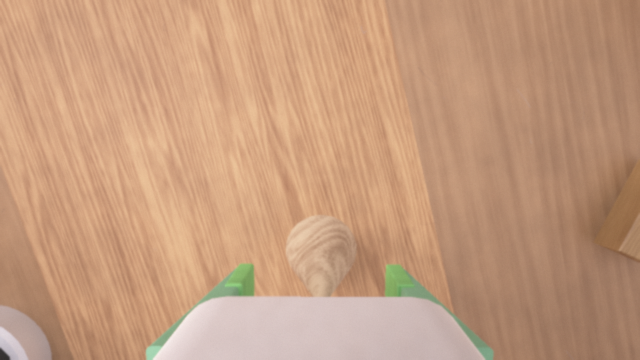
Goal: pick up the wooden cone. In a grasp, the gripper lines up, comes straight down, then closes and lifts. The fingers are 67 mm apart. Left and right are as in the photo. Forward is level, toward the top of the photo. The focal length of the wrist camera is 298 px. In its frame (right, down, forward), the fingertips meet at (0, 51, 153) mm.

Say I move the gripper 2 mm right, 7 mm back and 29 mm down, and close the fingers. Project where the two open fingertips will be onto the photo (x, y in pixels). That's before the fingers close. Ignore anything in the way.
(268, 270) and (378, 270)

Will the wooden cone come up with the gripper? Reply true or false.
true
